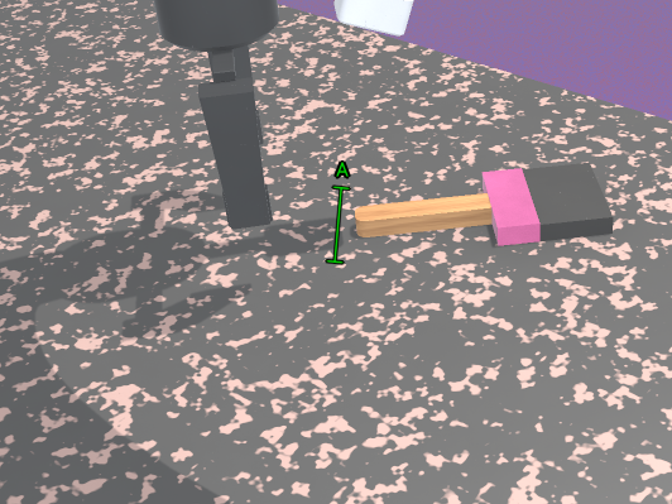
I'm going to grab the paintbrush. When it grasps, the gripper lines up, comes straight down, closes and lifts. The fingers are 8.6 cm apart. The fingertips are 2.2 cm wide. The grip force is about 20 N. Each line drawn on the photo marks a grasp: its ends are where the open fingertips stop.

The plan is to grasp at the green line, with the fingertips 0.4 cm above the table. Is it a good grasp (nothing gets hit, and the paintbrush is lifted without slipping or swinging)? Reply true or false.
false
